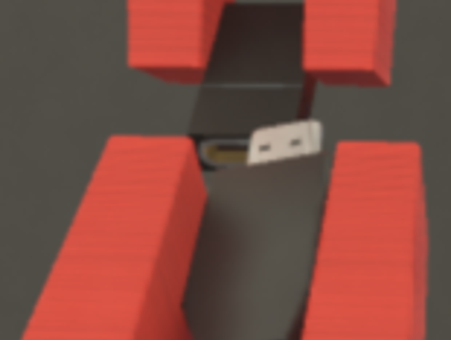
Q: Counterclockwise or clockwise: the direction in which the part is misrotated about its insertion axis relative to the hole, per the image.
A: counterclockwise
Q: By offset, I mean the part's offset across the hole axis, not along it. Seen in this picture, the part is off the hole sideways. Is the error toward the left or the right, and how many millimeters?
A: Toward the right, 4.3 mm
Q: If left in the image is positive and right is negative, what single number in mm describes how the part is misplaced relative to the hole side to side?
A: -4.3 mm
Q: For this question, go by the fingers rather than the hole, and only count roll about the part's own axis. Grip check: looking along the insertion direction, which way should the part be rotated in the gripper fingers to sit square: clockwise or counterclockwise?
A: Clockwise
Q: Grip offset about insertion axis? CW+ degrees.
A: -14°
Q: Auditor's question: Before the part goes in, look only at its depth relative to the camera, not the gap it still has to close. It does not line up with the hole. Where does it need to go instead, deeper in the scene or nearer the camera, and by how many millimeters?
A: Deeper in the scene, 5.5 mm
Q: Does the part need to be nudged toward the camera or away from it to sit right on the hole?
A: Away from it
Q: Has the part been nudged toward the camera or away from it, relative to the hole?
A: Toward it
